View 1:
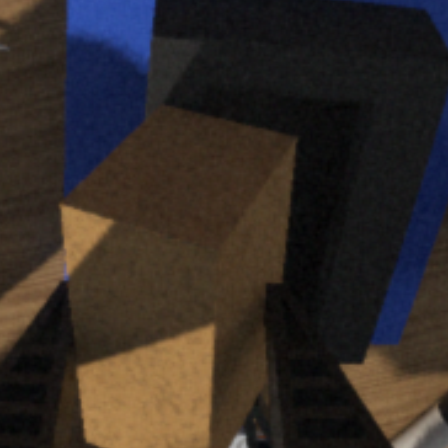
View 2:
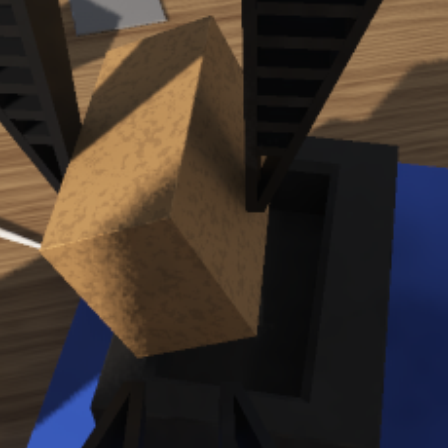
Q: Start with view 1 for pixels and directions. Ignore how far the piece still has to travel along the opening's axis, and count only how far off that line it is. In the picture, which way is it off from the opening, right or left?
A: left

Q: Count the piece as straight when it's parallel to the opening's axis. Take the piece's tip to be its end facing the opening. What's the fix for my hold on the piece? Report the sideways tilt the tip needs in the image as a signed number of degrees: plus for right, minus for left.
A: -24°

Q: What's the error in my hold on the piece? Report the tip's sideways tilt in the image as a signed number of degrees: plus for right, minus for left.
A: 24°

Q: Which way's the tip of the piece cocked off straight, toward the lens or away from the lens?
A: Away

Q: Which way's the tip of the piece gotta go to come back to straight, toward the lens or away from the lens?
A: Toward

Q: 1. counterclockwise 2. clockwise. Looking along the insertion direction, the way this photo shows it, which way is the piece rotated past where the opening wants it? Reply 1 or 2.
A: 1

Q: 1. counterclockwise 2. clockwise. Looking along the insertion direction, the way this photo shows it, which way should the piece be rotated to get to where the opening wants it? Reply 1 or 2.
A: 2

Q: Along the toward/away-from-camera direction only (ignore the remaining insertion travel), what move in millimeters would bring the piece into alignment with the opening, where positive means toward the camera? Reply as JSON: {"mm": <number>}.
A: {"mm": -2}

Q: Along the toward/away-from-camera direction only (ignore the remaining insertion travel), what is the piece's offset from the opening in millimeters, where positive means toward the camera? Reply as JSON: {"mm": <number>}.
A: {"mm": 2}

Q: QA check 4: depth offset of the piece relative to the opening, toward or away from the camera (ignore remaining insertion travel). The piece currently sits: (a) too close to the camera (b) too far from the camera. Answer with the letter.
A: a
